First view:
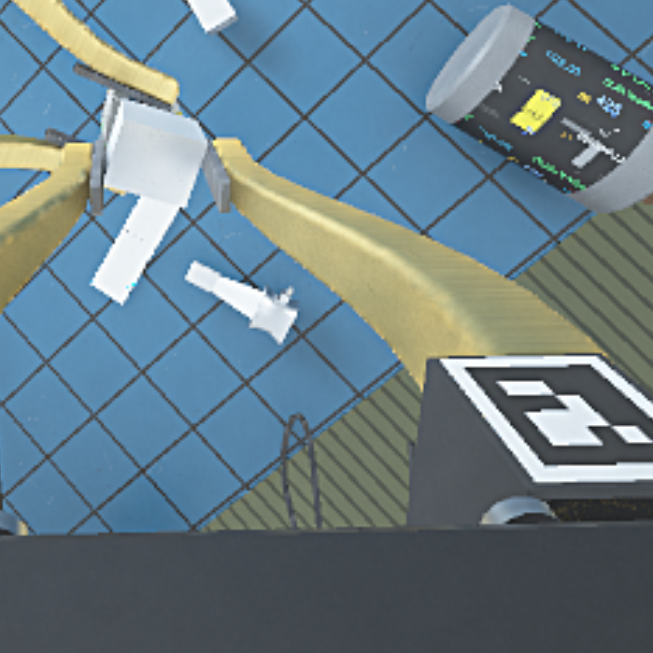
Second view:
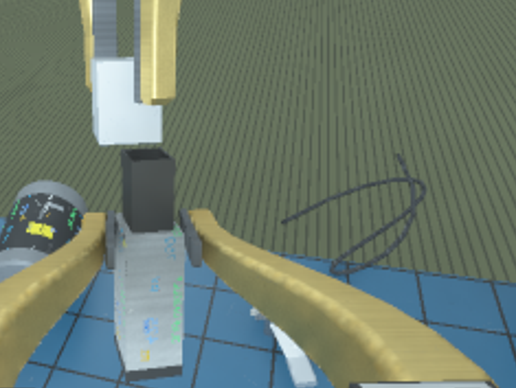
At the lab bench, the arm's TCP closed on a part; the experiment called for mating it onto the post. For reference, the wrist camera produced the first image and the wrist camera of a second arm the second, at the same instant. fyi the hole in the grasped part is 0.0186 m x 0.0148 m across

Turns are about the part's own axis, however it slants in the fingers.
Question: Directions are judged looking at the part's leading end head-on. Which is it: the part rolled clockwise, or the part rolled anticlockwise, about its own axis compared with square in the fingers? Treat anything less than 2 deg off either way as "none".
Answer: anticlockwise

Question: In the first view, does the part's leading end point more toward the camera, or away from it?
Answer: away
